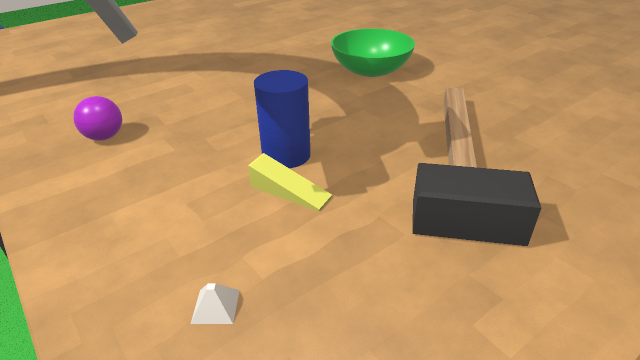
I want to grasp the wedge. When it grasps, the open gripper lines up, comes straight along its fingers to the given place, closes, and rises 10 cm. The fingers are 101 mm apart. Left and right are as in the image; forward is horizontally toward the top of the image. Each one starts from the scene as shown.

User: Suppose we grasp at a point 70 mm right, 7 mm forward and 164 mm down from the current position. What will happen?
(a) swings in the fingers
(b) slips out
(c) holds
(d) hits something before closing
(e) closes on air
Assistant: b

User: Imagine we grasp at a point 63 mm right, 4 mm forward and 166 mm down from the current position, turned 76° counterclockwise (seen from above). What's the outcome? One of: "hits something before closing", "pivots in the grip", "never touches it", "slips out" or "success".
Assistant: hits something before closing

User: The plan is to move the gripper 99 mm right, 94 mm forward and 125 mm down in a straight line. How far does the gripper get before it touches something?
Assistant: About 162 mm

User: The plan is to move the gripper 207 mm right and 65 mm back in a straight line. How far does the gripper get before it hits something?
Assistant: All the way
